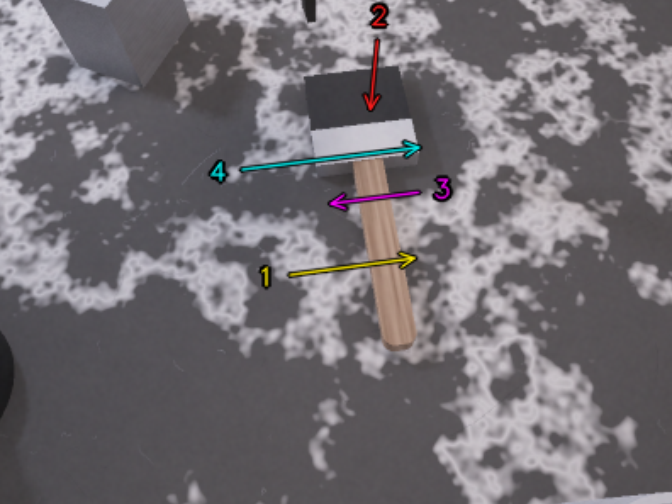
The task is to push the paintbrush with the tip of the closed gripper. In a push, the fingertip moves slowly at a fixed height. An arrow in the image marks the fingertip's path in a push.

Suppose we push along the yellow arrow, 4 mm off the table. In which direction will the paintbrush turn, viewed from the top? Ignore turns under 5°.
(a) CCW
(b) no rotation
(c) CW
a
